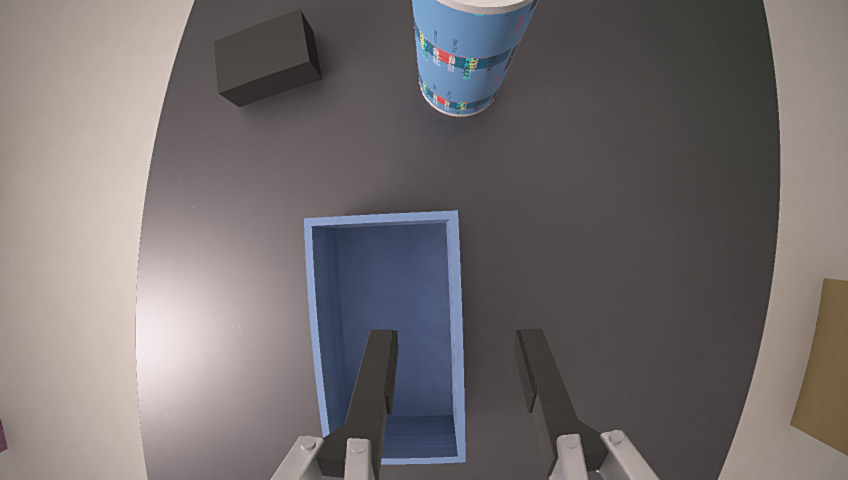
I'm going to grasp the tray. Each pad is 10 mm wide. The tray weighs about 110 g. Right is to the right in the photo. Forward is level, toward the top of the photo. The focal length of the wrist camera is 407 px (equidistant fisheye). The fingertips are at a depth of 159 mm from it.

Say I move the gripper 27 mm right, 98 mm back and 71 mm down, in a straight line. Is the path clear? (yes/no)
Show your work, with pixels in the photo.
Path of the gripper's tip: (456, 340) to (490, 457)
Height above the table: 97 mm to 26 mm
After 85 mm, a finger hits the tray at (440, 457).
Answer: no

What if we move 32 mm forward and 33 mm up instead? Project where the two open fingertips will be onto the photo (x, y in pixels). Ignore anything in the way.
(388, 268) and (537, 268)

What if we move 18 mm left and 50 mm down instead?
(372, 315) and (462, 316)

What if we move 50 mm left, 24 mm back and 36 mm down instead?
(307, 363) and (398, 367)

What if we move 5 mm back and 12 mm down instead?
(400, 344) and (508, 343)

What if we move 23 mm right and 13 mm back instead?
(455, 369) and (566, 365)

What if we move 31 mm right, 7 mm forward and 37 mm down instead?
(468, 306) and (560, 304)

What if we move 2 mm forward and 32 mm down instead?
(403, 319) and (500, 319)

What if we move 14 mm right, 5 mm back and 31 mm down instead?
(432, 334) and (529, 333)
